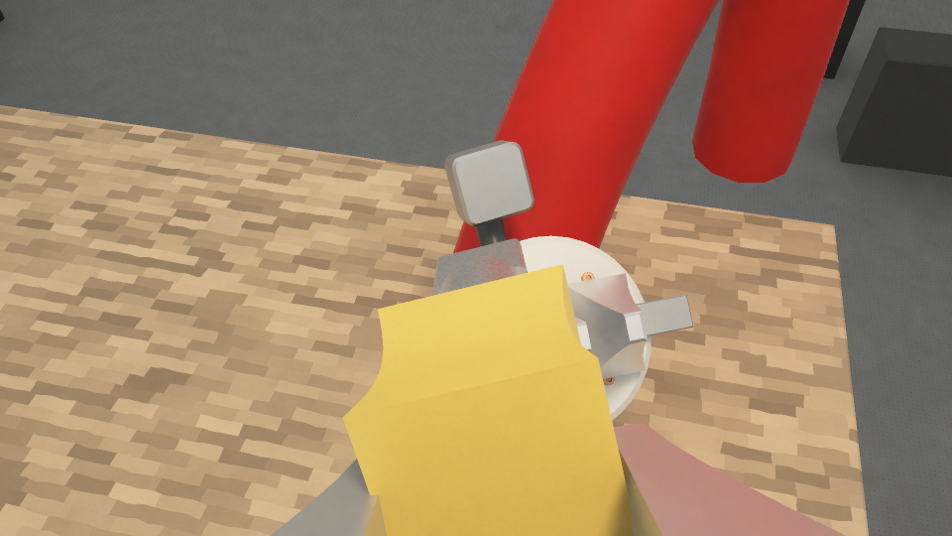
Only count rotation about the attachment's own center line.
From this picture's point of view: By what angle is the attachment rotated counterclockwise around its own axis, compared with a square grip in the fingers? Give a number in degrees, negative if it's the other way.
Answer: 7
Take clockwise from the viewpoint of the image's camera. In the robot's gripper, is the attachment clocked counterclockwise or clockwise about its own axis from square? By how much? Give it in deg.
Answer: counterclockwise, 7°
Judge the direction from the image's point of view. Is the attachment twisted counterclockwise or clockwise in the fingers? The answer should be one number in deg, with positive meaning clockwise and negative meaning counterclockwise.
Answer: -7
